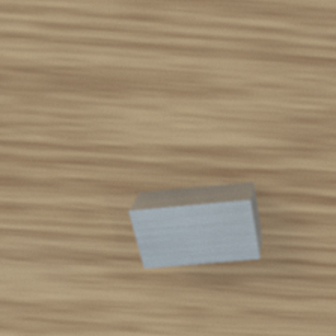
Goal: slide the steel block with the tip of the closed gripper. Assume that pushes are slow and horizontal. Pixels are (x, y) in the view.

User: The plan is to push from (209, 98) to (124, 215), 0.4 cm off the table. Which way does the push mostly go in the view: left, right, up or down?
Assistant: down

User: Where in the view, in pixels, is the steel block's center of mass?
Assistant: (198, 225)

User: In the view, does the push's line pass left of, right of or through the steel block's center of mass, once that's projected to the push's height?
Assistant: Left of it

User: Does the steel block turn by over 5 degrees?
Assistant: Yes
